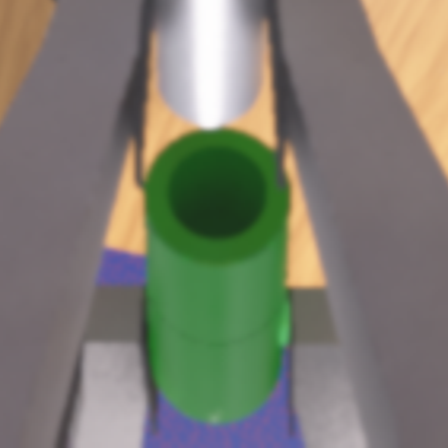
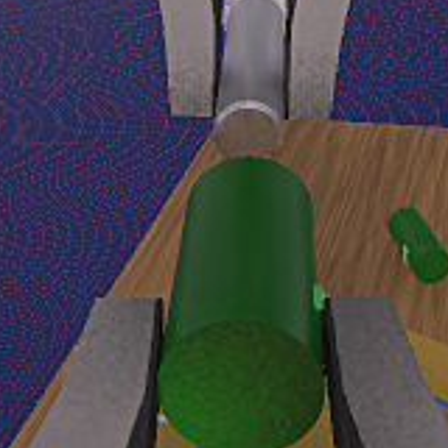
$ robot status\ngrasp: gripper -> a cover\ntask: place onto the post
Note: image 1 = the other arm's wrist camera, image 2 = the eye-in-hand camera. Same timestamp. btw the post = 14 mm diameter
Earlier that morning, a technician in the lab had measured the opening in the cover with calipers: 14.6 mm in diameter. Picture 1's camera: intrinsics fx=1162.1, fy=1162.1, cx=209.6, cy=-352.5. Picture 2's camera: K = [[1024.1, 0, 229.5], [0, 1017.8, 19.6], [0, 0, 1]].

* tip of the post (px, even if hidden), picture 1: (210, 82)
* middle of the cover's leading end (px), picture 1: (217, 191)
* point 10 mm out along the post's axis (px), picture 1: (210, 128)
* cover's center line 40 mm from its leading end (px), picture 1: (217, 334)
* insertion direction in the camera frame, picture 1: [0.00, -0.83, -0.56]
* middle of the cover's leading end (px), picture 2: (249, 212)
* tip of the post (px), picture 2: (248, 135)
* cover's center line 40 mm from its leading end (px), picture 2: (241, 365)
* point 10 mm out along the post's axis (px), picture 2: (246, 159)
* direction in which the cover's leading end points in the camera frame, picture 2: [0.04, -0.34, 0.94]
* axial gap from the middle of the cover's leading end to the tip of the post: 27 mm
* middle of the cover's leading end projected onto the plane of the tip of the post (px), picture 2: (253, 139)
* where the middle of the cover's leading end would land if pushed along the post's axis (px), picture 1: (218, 76)
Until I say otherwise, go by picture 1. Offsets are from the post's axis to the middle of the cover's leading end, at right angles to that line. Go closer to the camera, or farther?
Closer.
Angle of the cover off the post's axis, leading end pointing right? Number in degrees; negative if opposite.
-0.1
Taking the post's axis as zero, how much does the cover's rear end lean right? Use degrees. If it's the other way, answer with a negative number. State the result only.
+0.1
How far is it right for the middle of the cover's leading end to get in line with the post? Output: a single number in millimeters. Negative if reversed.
-1
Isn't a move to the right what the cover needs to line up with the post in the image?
No
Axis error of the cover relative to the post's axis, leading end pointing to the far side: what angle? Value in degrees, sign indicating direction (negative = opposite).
+1.0
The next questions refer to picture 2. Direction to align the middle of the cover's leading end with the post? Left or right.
left
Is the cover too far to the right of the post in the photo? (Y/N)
Y
